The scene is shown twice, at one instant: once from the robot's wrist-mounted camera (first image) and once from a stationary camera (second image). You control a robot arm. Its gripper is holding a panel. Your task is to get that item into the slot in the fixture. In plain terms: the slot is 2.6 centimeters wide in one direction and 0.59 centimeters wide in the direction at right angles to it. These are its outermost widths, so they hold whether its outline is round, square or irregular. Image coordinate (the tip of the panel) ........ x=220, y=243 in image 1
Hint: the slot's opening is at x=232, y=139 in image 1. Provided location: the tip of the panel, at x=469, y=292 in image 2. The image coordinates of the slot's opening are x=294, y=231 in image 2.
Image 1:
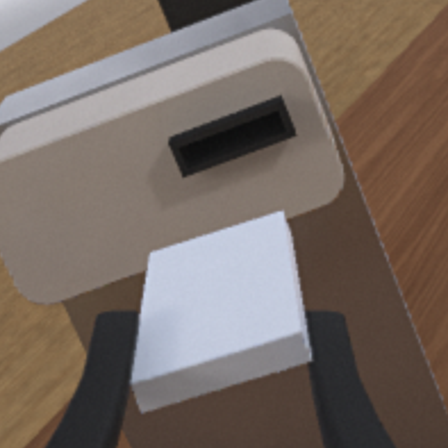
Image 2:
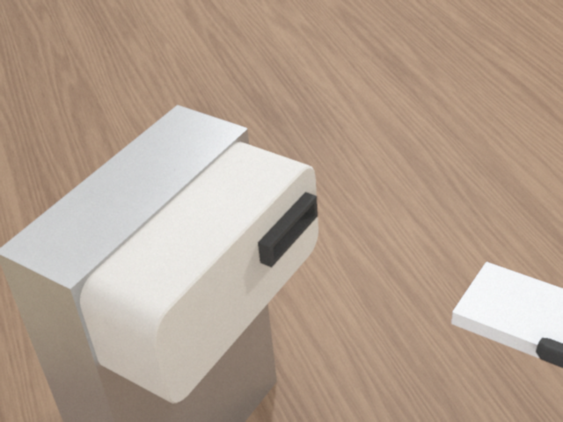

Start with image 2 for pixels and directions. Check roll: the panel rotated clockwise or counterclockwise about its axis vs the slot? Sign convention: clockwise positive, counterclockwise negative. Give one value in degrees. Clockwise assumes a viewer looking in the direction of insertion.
3
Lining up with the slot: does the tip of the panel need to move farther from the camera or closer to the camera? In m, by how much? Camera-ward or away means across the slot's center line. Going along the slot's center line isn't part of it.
Farther, 0.0039 m
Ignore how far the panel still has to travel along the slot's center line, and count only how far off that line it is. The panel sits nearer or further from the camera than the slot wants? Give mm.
Nearer, 3.9 mm.
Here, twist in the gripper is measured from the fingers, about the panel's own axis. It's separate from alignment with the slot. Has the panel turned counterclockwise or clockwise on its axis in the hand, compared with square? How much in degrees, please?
Counterclockwise, 19°
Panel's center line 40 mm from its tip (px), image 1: x=220, y=367
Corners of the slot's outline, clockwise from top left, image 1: x=178, y=147, x=278, y=110, x=286, y=132, x=187, y=169
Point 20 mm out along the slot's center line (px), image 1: x=233, y=170
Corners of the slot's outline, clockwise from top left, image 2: x=314, y=202, x=315, y=215, x=274, y=260, x=272, y=247
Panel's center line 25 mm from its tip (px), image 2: x=549, y=322
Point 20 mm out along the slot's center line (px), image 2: x=345, y=250
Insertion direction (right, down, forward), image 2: [-0.83, -0.32, 0.45]
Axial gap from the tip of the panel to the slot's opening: 0.0639 m
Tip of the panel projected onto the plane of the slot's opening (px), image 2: x=292, y=223
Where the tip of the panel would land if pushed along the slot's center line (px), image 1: x=221, y=126
